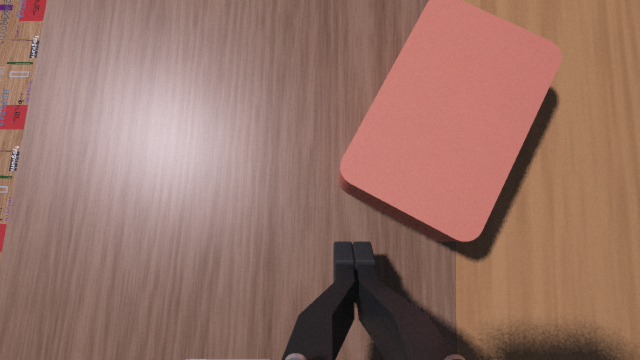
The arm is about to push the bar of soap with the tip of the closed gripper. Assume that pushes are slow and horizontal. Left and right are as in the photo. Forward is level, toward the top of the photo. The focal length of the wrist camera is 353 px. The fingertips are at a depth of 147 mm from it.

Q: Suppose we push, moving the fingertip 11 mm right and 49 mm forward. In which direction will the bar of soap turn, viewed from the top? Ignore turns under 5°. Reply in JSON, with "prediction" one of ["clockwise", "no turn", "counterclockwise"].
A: {"prediction": "clockwise"}
